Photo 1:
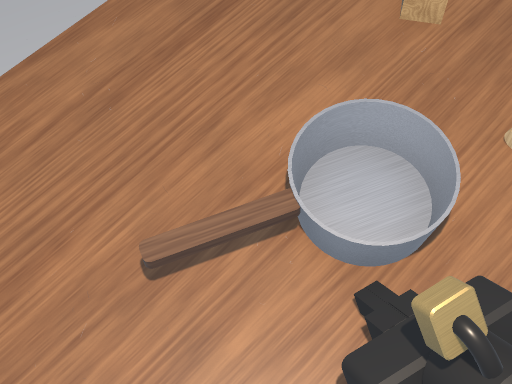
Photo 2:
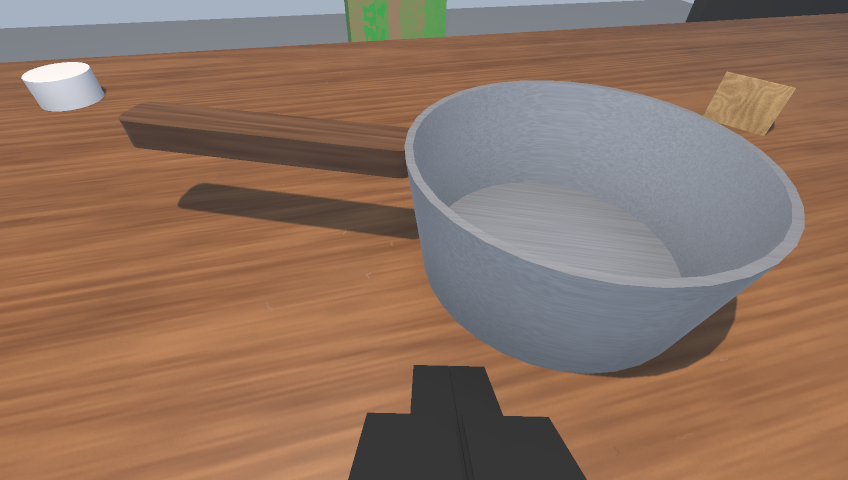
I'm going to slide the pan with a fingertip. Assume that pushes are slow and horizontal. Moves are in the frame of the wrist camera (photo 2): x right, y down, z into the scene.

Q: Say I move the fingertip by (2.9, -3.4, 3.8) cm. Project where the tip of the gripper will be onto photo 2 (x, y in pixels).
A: (507, 284)

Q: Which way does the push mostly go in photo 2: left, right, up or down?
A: up

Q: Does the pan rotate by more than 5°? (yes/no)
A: no

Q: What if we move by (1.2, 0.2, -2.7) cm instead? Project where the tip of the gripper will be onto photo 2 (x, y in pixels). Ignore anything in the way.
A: (495, 438)

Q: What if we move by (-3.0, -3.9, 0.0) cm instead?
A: (363, 282)
